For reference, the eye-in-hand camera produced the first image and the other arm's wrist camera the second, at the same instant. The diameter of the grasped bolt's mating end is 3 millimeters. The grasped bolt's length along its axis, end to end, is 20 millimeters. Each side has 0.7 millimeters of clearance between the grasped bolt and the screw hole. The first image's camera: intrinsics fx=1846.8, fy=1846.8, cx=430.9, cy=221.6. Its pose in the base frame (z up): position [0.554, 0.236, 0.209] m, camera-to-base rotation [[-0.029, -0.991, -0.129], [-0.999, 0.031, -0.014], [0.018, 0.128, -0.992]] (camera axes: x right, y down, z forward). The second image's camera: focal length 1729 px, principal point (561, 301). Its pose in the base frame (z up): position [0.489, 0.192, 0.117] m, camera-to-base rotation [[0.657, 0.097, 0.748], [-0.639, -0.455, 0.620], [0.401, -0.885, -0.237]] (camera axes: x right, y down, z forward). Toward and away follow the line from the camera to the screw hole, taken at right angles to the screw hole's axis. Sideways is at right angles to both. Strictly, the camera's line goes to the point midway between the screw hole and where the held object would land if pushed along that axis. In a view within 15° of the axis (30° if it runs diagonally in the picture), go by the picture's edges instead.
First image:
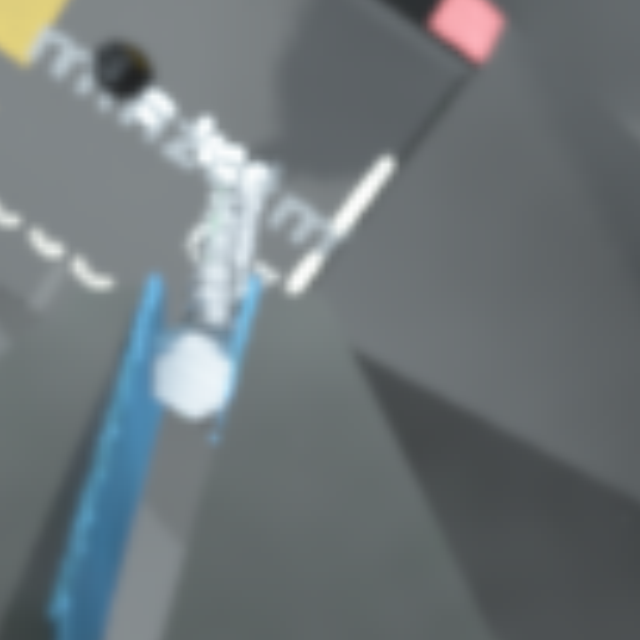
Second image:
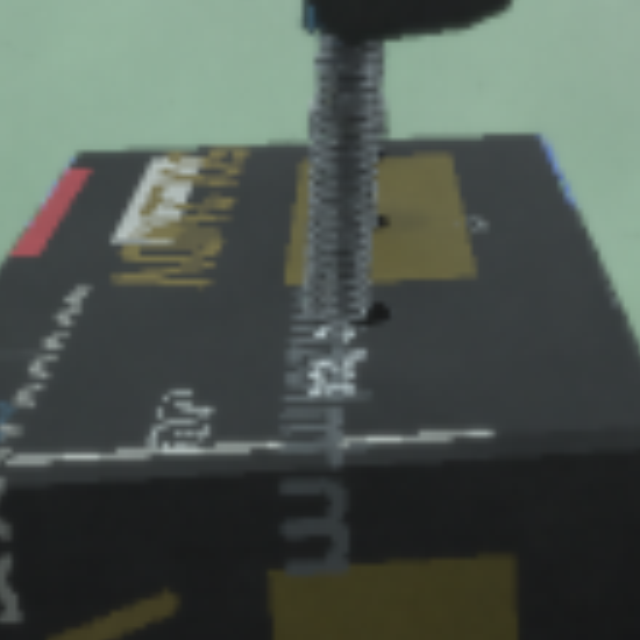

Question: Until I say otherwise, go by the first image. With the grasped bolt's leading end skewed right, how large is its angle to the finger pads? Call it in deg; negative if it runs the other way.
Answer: 0
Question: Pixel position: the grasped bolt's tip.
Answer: (237, 200)
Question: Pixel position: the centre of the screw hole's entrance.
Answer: (121, 71)
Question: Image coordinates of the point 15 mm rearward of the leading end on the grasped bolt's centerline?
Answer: (207, 326)
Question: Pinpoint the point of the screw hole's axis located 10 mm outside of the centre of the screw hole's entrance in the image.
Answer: (59, 138)
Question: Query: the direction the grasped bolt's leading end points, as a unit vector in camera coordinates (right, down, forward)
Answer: [0.02, -0.47, 0.88]
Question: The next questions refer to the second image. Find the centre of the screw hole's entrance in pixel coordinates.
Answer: (353, 313)
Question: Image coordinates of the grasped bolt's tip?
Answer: (335, 310)
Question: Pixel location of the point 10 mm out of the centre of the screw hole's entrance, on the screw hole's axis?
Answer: (342, 123)
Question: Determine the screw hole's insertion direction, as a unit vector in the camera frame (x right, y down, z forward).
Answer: [0.02, 0.95, 0.31]
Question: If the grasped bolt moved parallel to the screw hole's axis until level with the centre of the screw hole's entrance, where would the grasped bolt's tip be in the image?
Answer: (339, 388)
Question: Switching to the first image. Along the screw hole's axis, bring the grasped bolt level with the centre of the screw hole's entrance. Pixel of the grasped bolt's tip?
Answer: (255, 174)
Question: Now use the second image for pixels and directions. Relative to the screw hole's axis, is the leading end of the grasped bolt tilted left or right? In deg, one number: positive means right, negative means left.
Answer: -6
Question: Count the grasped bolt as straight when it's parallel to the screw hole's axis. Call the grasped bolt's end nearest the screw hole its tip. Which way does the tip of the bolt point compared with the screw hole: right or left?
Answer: Left
